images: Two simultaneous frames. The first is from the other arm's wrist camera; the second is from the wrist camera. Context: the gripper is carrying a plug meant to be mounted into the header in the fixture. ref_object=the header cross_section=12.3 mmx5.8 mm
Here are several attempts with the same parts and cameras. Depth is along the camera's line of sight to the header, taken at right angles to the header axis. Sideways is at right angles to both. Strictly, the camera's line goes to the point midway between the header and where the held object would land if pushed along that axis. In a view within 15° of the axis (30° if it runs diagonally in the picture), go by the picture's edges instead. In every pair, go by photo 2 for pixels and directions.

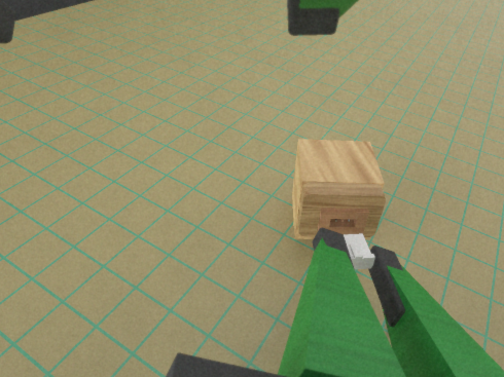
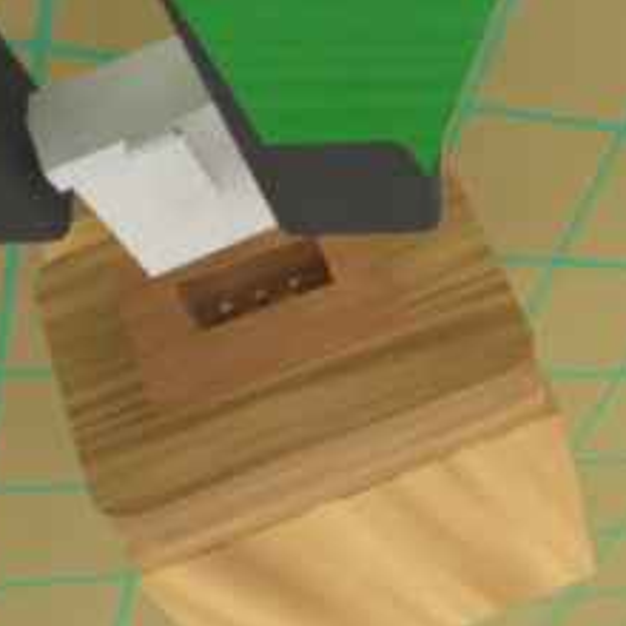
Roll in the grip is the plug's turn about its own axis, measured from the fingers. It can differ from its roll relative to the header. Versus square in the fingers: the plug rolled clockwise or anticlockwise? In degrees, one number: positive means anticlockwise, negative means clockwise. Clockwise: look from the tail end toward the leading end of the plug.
+21
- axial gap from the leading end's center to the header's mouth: 12 mm

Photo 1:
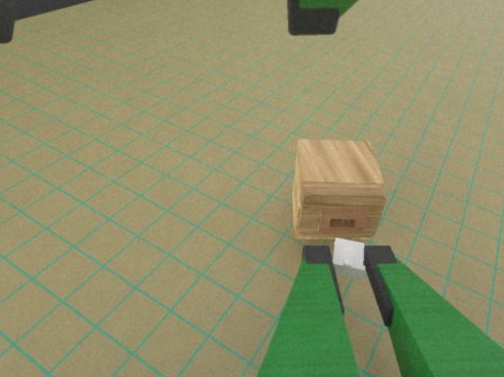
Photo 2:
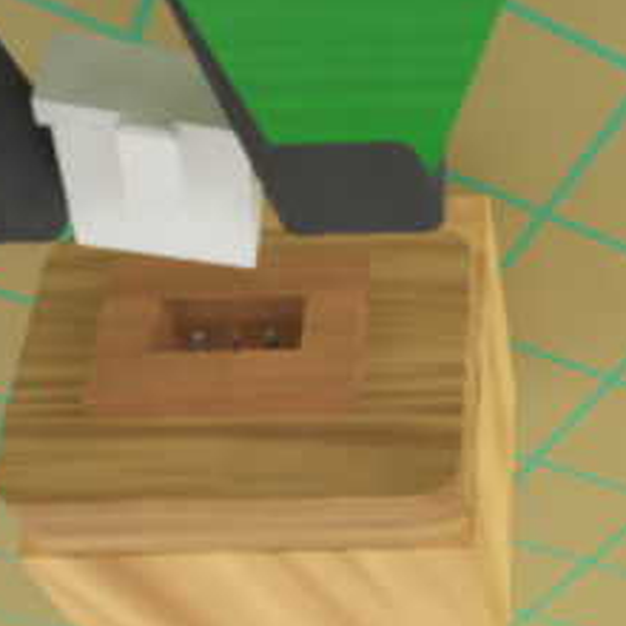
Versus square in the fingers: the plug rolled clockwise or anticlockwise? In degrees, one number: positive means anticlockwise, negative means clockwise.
-2
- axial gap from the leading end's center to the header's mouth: 14 mm

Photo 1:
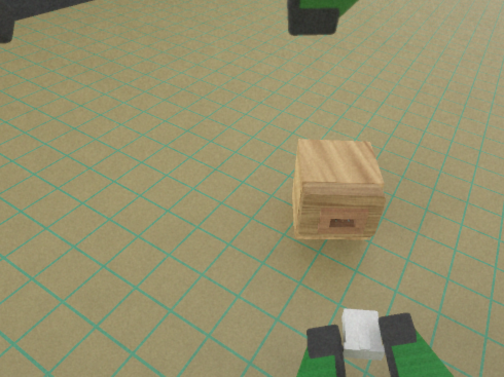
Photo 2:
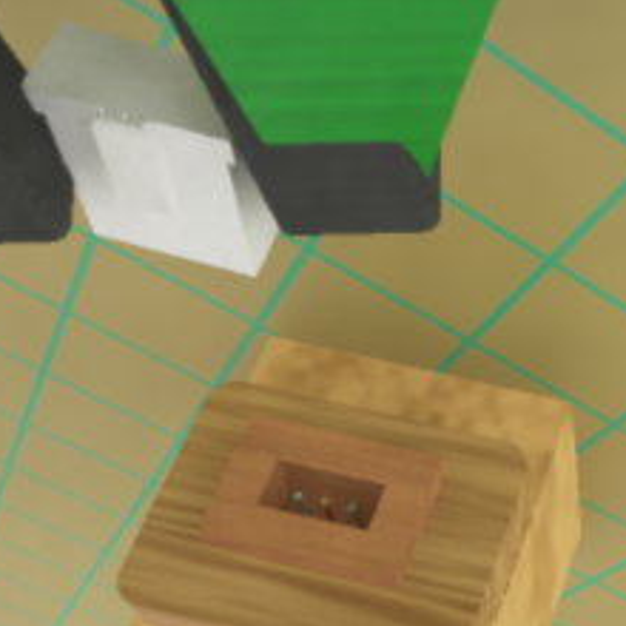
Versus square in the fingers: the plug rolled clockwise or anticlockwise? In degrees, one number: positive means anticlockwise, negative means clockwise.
-16
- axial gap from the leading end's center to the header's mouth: 44 mm
